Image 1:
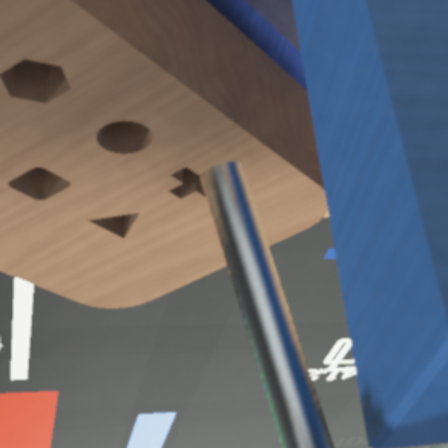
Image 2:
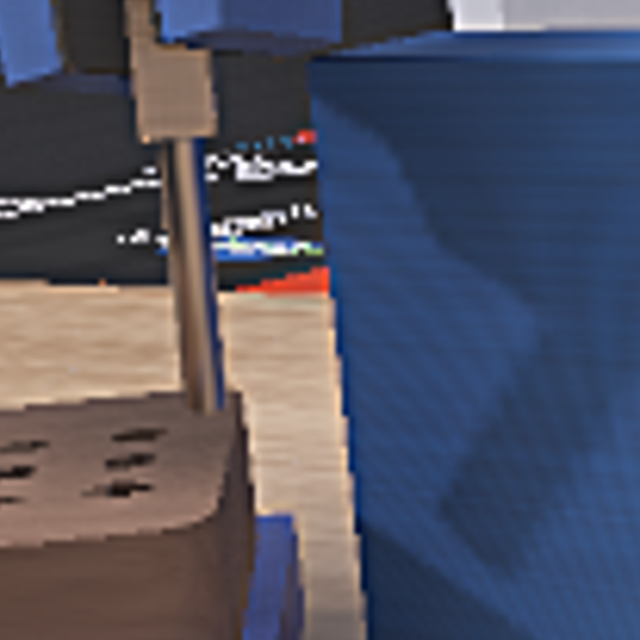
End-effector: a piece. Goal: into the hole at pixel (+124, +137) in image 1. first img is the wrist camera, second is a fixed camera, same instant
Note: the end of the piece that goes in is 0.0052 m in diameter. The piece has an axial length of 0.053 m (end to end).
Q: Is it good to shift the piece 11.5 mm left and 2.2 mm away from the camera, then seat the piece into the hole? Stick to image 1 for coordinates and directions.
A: No. Tilt the piece's rear end 13 deg left and 12 deg towards the camera, pivoting on its tip. Then make that move, and push it straight in.
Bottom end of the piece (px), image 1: [221, 171]
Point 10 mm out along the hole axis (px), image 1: [123, 204]
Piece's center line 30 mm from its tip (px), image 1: [300, 421]
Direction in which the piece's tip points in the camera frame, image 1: [-0.35, -0.85, 0.40]
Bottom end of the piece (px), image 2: [205, 401]
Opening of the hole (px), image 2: [130, 461]
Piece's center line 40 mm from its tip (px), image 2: [175, 86]
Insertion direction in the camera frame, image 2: [0.12, 0.96, 0.25]
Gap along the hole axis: 7.4 mm
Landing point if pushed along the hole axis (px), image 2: [213, 463]
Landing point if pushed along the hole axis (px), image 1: [217, 123]
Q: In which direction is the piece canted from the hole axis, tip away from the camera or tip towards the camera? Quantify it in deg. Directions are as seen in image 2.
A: Away, 18 deg
